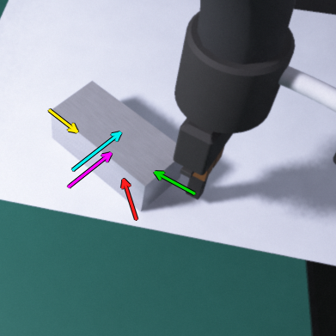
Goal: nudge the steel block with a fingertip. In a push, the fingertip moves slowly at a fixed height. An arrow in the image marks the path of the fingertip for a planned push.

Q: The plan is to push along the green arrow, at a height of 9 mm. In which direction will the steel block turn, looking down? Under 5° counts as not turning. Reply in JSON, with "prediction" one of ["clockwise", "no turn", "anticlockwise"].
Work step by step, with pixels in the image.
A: The push goes from [194, 193] to [155, 172].
In the image, it goes mostly left.
The center of mass is at [115, 144]. Projected to the push's height, it's at [114, 152].
The push's line passes through the center of mass.
Pushing left, through the center of mass, slides it with almost no turn.
Answer: {"prediction": "no turn"}
